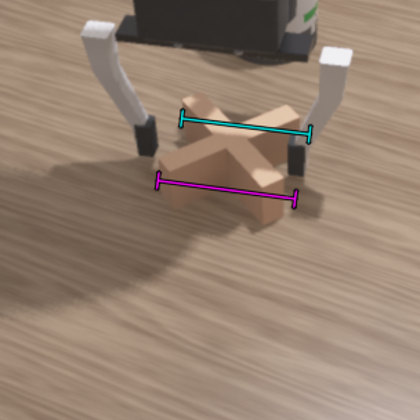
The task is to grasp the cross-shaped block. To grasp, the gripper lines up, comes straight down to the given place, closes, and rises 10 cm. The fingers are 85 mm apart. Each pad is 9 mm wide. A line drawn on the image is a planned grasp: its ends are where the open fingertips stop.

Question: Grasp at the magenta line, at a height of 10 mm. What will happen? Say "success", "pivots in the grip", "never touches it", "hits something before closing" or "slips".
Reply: success
